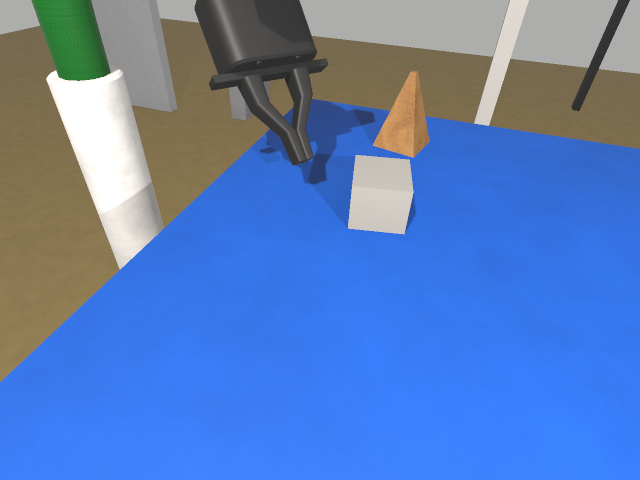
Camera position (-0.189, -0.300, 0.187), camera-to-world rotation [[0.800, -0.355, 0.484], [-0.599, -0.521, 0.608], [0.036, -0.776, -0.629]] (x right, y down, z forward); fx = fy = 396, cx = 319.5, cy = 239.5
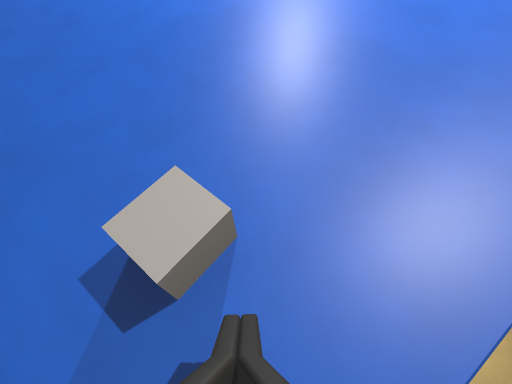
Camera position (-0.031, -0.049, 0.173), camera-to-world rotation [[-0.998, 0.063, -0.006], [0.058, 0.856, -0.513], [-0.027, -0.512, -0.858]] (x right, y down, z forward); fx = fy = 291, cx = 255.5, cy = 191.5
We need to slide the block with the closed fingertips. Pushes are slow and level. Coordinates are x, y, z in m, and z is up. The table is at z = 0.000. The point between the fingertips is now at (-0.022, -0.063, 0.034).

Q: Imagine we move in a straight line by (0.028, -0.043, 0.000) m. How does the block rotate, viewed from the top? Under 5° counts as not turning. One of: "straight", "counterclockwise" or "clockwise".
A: straight

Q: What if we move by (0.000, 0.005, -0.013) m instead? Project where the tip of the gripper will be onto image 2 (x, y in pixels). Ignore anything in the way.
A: (243, 343)
